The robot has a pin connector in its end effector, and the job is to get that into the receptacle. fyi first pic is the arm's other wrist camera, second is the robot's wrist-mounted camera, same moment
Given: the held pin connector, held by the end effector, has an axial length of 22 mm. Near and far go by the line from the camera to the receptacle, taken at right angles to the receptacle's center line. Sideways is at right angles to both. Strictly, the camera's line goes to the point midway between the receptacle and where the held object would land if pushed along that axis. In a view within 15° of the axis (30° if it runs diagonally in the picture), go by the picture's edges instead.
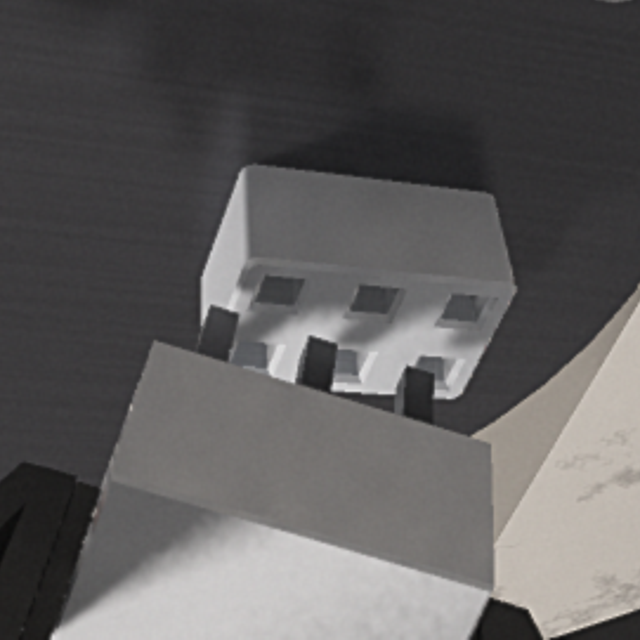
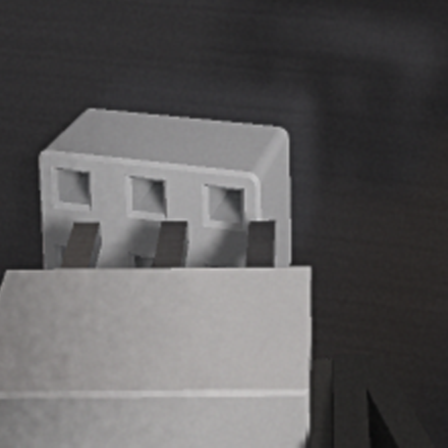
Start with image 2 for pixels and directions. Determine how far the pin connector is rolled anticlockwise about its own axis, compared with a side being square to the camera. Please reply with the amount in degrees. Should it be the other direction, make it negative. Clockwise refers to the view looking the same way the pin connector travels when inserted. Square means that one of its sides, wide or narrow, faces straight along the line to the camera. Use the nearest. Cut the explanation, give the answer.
10.4
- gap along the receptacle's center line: 5.1 mm
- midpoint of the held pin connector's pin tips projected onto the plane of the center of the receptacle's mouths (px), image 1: (298, 335)

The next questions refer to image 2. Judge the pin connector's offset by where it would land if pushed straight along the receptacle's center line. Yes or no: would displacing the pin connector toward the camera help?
No

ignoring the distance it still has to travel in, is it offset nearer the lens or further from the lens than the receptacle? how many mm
nearer the lens, 3.4 mm
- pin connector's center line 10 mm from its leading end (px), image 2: (162, 357)

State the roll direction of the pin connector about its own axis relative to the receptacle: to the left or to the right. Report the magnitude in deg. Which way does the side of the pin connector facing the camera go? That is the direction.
right, 1.9 deg

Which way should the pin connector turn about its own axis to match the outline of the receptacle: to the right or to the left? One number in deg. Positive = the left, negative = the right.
1.9
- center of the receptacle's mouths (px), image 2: (147, 237)
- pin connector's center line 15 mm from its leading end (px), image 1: (276, 548)
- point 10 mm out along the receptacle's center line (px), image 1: (373, 447)
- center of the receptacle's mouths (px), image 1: (360, 335)
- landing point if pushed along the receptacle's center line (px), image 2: (197, 238)
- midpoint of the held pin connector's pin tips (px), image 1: (302, 391)
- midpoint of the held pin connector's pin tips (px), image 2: (177, 268)

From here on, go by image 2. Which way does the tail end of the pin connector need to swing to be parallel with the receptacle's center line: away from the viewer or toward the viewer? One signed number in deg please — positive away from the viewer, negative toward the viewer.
-1.2
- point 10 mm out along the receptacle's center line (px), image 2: (103, 297)
